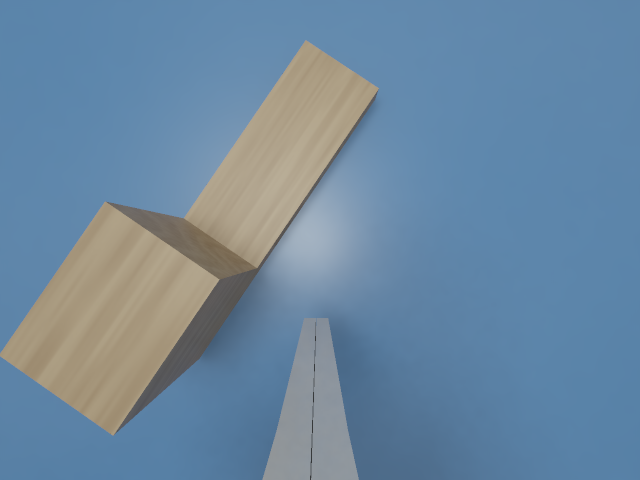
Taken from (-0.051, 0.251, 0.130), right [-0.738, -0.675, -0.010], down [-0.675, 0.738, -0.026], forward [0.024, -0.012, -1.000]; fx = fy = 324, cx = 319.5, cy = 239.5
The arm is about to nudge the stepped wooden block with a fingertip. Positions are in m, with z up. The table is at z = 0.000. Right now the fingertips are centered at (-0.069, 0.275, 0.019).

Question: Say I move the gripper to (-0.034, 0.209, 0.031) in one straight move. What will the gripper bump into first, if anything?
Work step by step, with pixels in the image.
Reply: Path of the gripper's tip: (316, 336) to (375, 111)
Height above the table: 0.019 m to 0.031 m
Nothing is in the way.
Answer: Nothing
